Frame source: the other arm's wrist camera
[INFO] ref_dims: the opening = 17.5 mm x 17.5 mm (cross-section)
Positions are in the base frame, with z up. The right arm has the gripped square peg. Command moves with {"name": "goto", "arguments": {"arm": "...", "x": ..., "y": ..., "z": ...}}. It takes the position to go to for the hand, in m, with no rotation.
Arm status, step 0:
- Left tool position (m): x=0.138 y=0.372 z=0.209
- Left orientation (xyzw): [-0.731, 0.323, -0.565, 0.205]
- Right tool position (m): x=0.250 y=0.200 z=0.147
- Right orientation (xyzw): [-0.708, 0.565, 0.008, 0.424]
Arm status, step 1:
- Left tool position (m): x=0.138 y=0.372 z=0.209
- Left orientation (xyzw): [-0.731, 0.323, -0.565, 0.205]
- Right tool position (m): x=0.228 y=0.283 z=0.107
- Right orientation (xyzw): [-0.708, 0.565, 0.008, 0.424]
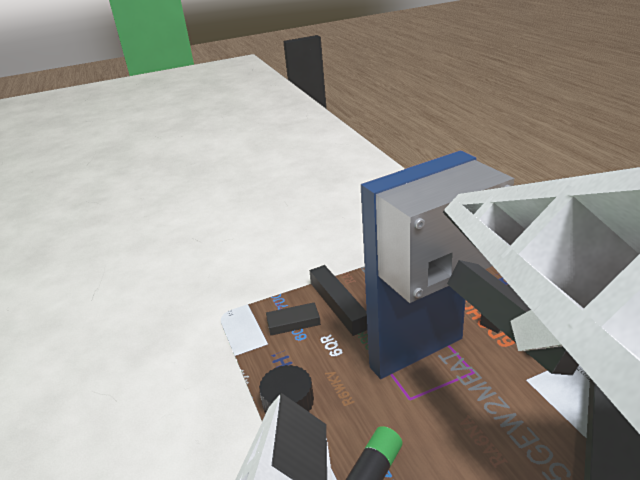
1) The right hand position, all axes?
x=0.228 y=0.283 z=0.107
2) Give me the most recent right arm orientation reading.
[-0.708, 0.565, 0.008, 0.424]
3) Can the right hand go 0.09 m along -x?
{"name": "goto", "arguments": {"arm": "right", "x": 0.138, "y": 0.283, "z": 0.107}}
